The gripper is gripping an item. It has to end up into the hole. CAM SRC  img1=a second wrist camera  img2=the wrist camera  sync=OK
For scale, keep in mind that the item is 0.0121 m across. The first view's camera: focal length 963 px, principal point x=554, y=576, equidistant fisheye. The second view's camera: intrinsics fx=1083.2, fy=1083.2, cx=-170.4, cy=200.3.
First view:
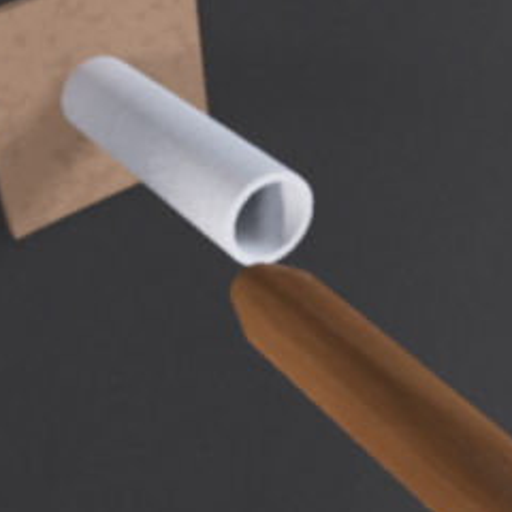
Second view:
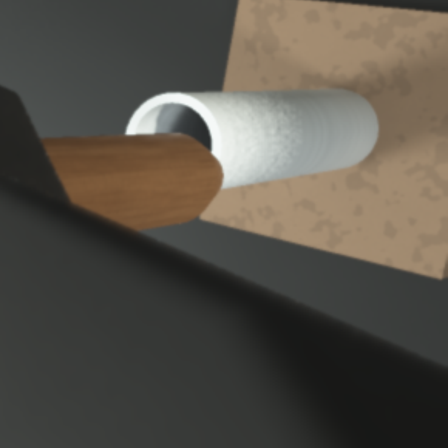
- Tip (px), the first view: x=253, y=285
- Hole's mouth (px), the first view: x=269, y=219
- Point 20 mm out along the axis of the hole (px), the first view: x=344, y=275
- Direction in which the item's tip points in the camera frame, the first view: [-0.70, -0.62, 0.35]
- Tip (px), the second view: x=197, y=175
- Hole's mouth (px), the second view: x=171, y=145
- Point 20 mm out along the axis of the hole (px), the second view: x=103, y=151
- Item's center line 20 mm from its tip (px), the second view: x=123, y=183
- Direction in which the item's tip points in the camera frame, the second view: [0.70, -0.06, 0.71]
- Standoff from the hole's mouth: 14.8 mm
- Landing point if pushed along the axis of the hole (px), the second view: x=243, y=168
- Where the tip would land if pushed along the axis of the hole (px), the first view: x=202, y=242
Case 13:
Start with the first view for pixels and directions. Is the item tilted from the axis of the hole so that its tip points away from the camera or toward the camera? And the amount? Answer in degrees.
1° toward
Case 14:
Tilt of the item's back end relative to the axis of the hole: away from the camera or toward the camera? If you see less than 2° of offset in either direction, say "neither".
neither
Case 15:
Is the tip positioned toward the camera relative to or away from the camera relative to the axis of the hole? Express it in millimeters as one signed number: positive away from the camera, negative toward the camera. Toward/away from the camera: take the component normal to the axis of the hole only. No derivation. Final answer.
-7.8
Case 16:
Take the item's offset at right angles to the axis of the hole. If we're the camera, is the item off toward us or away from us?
toward us
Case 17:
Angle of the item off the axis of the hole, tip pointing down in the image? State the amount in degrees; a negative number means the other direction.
-1
